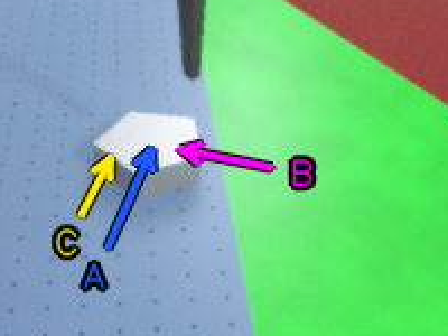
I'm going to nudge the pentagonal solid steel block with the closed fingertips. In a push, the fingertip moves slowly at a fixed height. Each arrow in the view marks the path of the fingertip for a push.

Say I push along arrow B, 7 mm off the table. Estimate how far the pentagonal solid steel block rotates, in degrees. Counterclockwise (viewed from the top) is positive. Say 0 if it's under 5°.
11
